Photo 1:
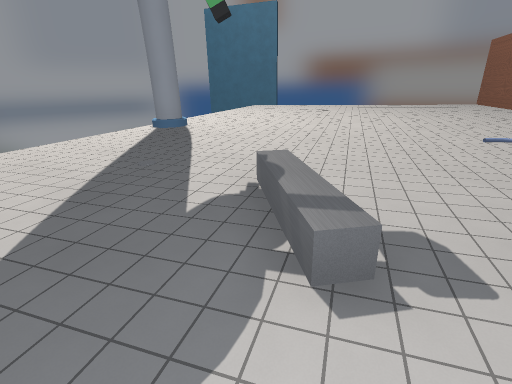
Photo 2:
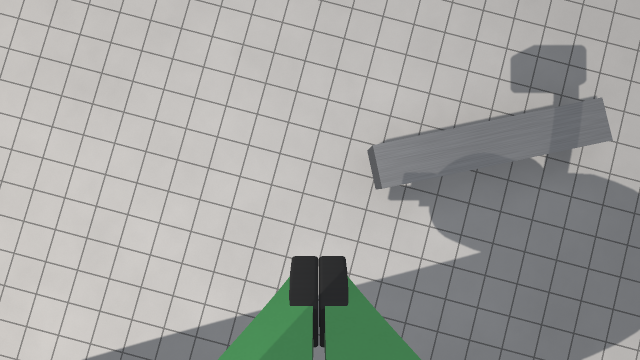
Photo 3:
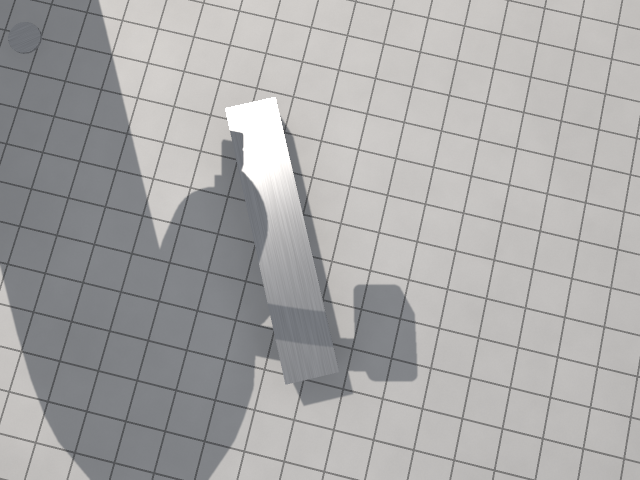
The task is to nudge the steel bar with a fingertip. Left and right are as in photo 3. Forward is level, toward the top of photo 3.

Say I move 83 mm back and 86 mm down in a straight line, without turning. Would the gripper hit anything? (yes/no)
no
